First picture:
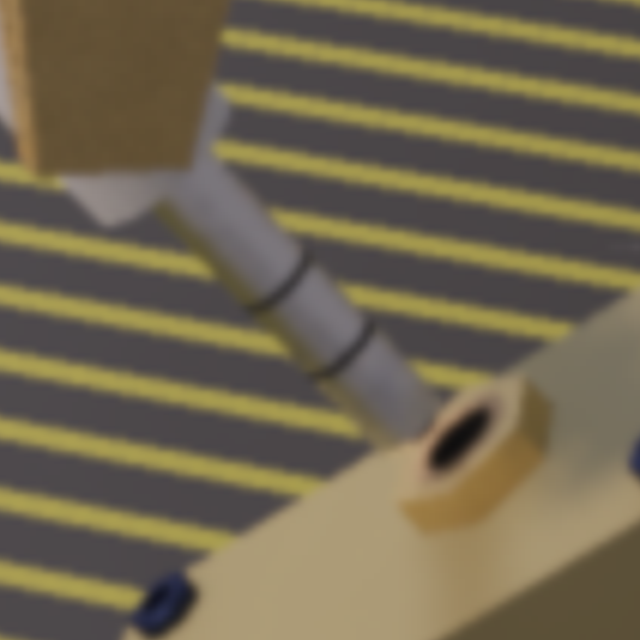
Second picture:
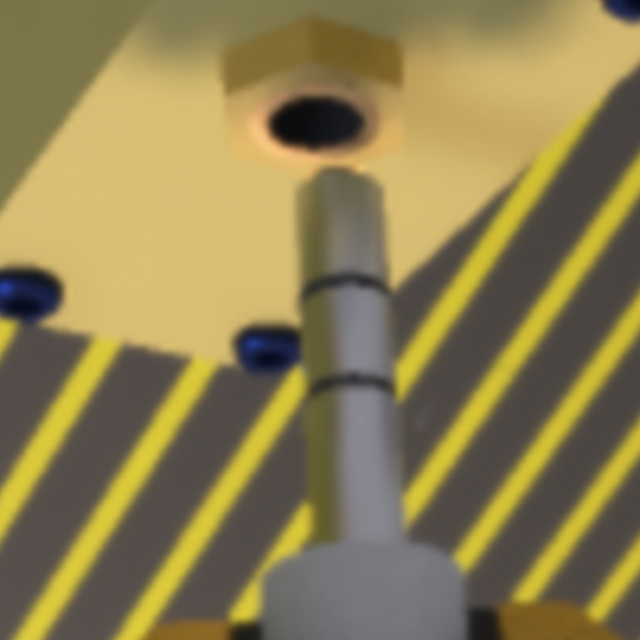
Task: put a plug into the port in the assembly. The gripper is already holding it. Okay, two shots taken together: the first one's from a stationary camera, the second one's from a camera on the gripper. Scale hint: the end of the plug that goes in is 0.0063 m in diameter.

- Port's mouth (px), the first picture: (458, 438)
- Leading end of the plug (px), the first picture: (416, 431)
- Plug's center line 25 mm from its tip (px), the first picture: (206, 205)
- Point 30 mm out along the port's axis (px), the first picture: (208, 169)
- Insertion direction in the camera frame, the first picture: [0.64, 0.65, 0.41]
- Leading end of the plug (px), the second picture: (338, 182)
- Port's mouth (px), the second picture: (315, 123)
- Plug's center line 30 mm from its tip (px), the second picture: (361, 580)
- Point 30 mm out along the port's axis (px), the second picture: (336, 519)
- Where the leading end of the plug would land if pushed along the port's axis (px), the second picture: (335, 139)
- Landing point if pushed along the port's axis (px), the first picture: (445, 461)

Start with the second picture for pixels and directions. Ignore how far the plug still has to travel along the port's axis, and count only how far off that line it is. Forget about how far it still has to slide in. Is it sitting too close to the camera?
No

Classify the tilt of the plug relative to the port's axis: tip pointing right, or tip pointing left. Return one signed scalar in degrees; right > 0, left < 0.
0

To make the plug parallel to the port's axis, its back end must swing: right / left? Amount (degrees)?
0°

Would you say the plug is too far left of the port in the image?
No

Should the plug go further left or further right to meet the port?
left

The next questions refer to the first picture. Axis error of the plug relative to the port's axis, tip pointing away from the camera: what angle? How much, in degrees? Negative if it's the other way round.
0
